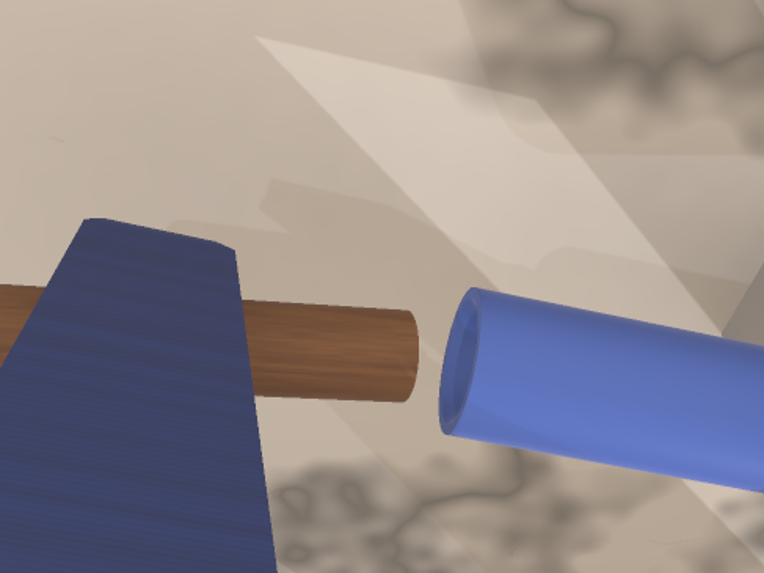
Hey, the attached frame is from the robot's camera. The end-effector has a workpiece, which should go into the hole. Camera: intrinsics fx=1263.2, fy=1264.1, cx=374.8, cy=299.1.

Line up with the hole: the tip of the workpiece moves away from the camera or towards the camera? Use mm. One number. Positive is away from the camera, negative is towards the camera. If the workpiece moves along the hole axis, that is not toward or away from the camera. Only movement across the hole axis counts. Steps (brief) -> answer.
Tip at [404, 356], hole at [459, 360]
Gap along the axis ≈ 6.1 mm
Pushed straight in, it lands at [455, 366]
Its miss has a component of 2.2 px away from the camera
Scale that way ≈ 1.88 px/mm
Offset = 2.2 / 1.88 = 1.2 mm
So: -1.2

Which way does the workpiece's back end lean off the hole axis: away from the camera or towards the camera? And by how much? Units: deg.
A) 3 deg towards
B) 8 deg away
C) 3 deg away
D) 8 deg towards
D

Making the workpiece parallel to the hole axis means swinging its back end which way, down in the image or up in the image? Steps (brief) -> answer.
Tip at [404, 356]
30 mm back along its center line: [140, 342]
If it were straight, that would be at [143, 305]
The difference has a component of 35.5 px down in the image
At about 9.14 px/mm, that's 35.5 / 9.14 = 3.9 mm
Its back end leans asin(3.9 / 30) = 7° that way, so its tip points up in the image
So: up

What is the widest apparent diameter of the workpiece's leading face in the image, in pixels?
92

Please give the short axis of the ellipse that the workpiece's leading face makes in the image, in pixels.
28

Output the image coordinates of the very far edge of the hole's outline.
[447, 358]

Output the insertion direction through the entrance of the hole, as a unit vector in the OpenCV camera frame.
[0.97, 0.19, 0.14]

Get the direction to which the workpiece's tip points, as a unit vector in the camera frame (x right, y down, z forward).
[0.96, 0.06, 0.28]

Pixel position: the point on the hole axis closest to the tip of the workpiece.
[407, 350]
